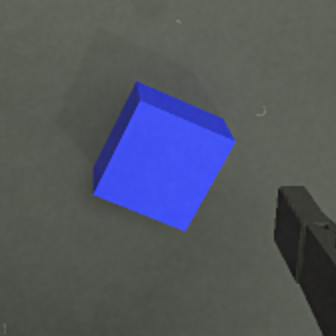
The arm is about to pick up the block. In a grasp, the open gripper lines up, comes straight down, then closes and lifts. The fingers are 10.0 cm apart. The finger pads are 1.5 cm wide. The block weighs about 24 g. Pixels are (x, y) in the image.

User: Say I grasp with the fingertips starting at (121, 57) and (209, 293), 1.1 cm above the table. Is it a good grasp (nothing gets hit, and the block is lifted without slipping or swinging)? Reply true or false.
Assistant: true
